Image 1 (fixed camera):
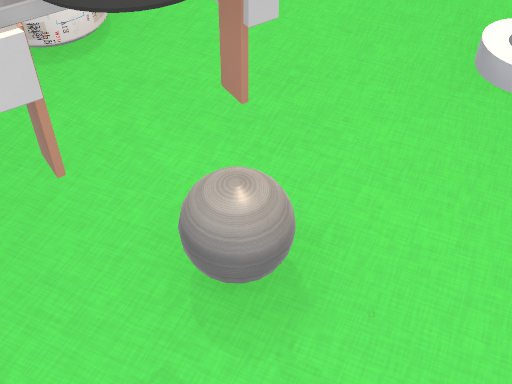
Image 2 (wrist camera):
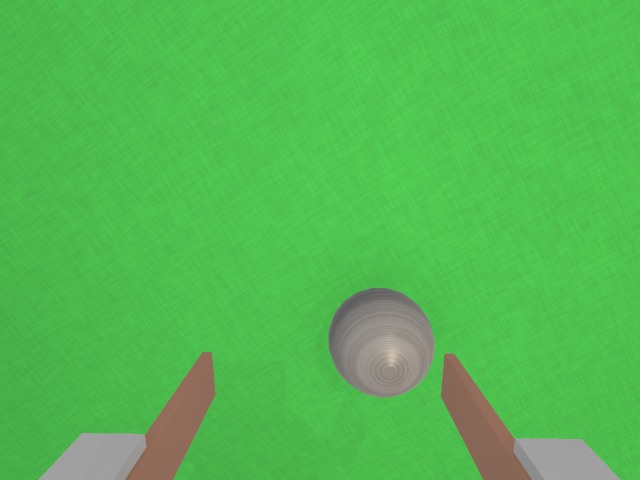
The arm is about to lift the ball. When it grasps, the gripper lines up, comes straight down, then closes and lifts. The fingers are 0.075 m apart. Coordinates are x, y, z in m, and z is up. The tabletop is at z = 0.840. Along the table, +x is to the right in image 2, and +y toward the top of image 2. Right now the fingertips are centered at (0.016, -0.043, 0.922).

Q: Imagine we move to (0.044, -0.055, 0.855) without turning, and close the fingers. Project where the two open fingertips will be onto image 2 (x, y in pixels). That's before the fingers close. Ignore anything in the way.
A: (309, 317) and (447, 317)

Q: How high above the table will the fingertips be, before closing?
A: 0.015 m

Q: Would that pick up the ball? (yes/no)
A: yes

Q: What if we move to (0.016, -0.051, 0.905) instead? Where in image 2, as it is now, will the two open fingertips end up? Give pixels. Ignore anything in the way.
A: (231, 363) and (424, 364)

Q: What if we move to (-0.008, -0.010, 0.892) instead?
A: (178, 254) and (362, 254)
